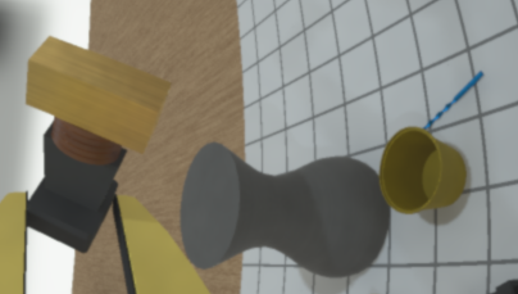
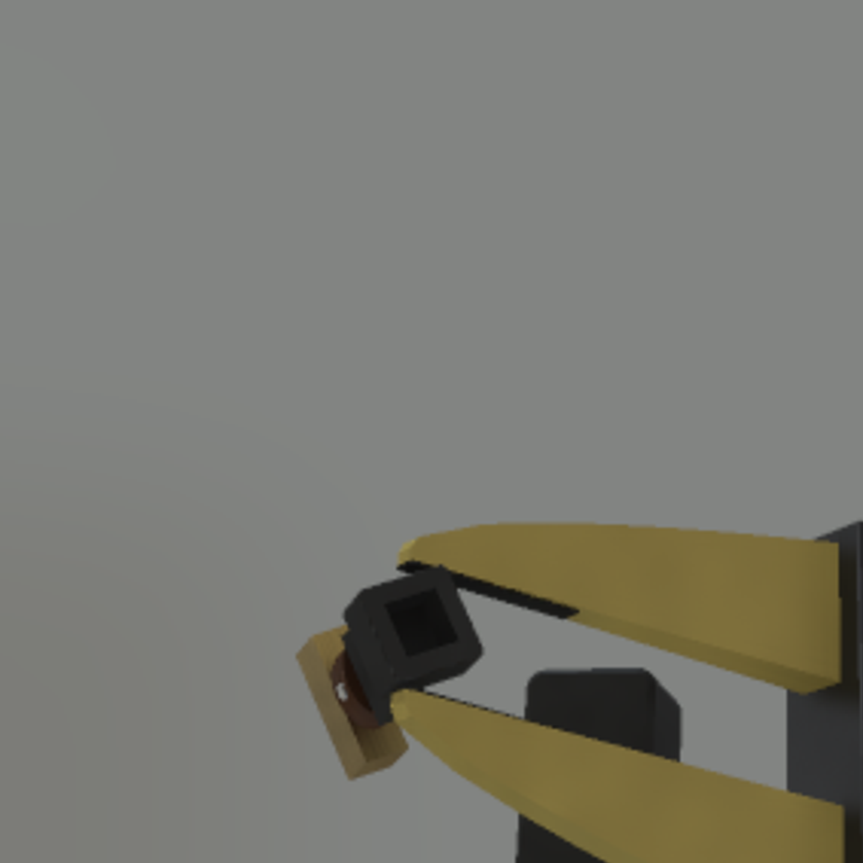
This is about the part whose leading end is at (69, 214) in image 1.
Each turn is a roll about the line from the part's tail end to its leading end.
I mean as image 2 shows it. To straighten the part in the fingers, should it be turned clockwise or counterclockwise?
clockwise
